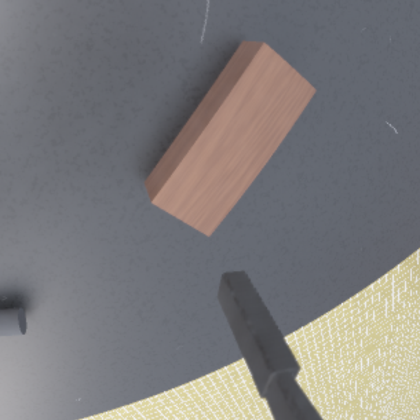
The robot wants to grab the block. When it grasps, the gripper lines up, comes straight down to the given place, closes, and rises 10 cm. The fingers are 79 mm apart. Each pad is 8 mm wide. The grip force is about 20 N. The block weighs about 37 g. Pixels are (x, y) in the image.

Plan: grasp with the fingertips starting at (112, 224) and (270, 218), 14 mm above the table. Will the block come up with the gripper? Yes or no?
No
